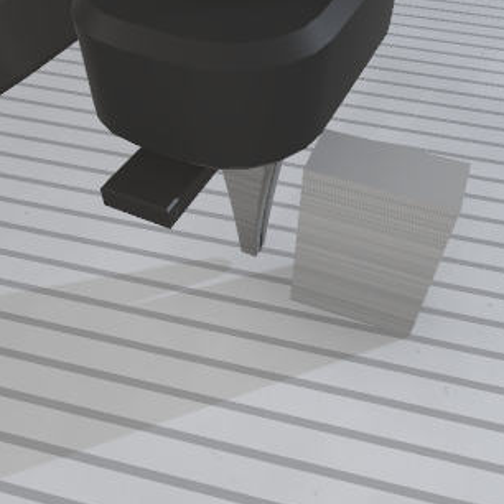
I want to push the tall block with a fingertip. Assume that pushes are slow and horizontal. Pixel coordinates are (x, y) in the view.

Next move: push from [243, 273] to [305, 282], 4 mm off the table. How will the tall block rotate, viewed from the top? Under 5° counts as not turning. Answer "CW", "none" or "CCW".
none
